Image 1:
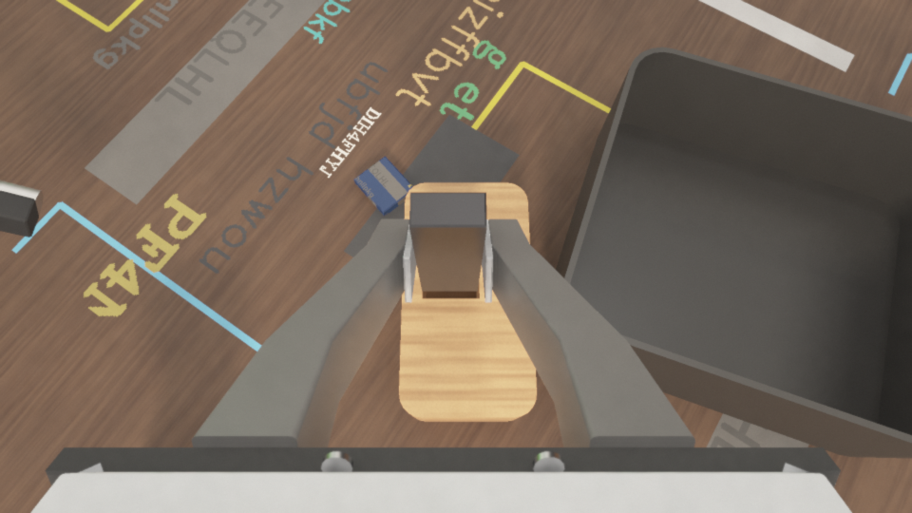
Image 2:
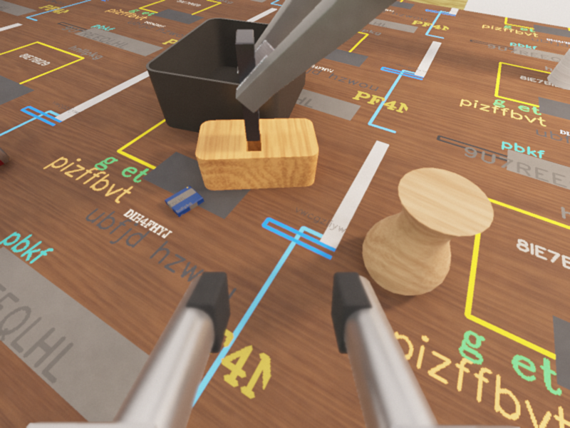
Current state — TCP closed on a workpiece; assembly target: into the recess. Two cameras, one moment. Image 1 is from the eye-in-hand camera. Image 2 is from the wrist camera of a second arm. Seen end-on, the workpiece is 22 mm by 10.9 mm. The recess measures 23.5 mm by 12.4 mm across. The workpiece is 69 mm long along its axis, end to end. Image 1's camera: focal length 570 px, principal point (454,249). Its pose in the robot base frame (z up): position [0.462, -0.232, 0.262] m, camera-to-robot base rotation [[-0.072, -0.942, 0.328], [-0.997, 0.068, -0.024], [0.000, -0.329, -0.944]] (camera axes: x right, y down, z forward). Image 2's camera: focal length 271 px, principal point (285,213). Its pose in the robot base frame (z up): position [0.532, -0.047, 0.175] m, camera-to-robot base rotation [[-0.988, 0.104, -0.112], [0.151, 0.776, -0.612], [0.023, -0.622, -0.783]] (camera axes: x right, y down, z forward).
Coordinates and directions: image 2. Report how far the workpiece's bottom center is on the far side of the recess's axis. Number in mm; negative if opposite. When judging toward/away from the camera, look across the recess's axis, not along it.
-0.4

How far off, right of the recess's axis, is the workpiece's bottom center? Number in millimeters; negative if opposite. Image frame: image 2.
+0.1

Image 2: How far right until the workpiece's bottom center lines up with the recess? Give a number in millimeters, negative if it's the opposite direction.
-0.1

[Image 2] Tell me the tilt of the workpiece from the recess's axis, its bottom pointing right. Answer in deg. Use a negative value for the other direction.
0
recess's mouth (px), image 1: (450,284)
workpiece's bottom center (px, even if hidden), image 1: (449,278)
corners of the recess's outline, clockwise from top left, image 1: (422,269), (479,269), (479,298), (422,298)
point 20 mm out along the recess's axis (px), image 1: (450,269)
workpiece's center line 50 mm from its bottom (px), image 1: (448,233)
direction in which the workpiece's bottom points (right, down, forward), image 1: [0.00, 0.33, 0.94]
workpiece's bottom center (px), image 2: (253,133)
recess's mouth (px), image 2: (253,142)
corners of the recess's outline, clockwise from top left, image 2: (246,133), (260,133), (261,151), (246,151)
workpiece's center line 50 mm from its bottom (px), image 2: (247,68)
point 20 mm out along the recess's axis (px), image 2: (252,120)
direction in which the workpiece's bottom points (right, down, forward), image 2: [-0.02, 0.62, 0.78]
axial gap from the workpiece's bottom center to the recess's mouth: 9.0 mm
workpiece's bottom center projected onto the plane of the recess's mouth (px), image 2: (253,142)
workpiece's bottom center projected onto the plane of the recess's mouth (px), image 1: (450,284)
